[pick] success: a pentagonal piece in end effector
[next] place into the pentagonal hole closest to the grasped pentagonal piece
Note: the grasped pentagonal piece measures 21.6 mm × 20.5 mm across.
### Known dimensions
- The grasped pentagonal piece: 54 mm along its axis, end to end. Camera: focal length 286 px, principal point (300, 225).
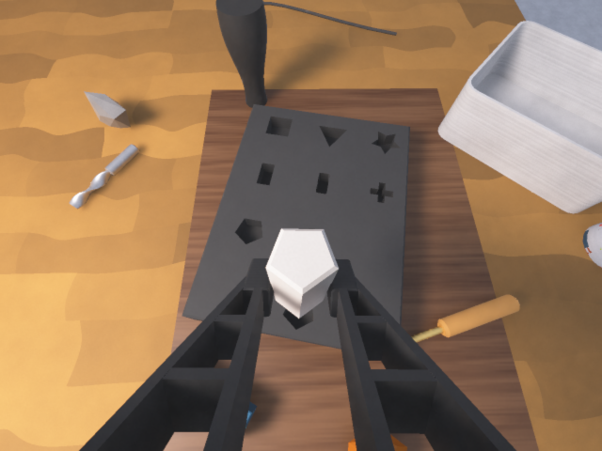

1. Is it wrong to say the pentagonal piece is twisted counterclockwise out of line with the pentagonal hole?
No
